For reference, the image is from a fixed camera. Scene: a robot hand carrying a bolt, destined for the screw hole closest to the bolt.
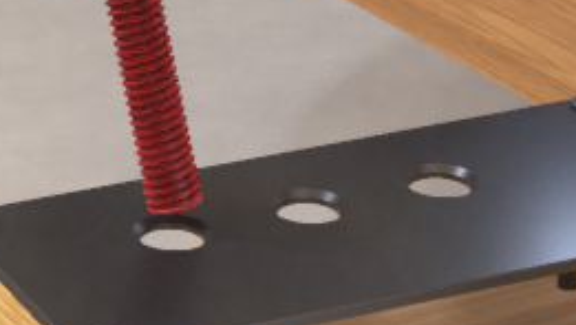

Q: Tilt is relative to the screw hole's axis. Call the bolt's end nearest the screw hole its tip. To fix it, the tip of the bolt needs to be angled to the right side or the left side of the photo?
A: It needs to be angled to the left side.

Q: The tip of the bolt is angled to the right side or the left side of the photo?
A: It is angled to the right side.

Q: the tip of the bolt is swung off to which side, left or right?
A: right

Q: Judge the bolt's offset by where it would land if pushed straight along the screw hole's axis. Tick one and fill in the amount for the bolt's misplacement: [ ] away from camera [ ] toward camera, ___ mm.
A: Away from camera, 3.5 mm

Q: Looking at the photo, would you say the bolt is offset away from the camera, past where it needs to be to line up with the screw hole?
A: Yes

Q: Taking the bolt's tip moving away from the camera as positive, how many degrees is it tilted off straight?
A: -11.0°

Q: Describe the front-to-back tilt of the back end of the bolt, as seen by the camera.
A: Leaning away from the camera
